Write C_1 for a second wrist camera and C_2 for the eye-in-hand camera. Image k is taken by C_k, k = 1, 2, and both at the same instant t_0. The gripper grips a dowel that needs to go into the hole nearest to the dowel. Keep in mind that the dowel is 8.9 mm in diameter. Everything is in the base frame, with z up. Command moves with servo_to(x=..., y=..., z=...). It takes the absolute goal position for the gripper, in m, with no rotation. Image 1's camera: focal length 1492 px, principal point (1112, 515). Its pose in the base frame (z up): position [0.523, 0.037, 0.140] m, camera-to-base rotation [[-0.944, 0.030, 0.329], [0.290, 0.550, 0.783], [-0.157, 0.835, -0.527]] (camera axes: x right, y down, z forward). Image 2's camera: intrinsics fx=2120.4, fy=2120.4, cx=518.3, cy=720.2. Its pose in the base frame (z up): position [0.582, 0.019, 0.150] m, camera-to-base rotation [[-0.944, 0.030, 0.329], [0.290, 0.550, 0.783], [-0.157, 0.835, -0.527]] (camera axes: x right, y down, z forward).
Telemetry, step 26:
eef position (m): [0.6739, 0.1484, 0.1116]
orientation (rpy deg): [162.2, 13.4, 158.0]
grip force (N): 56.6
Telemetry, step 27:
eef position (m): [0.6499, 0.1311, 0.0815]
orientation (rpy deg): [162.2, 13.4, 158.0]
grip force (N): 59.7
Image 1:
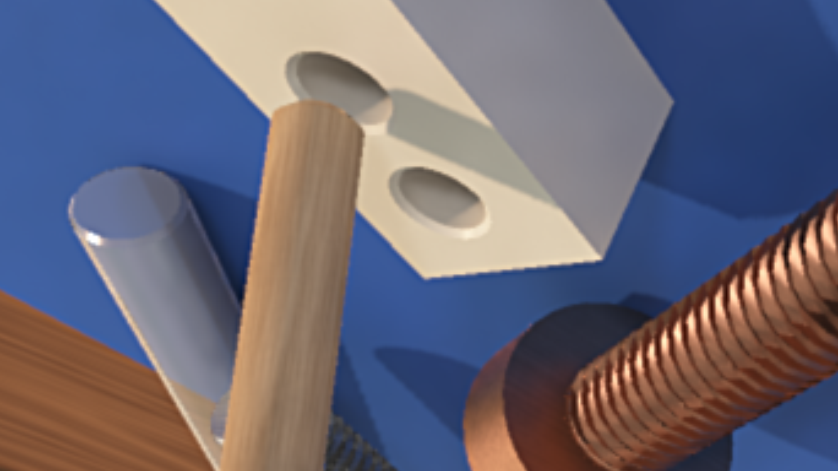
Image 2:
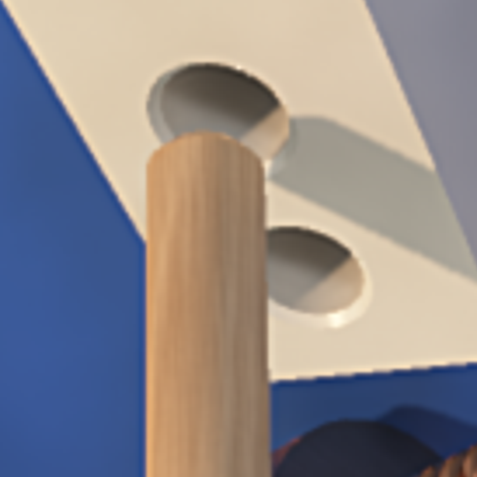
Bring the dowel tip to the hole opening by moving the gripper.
servo_to(x=0.6499, y=0.1318, z=0.0773)
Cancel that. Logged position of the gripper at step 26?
[0.6739, 0.1484, 0.1116]
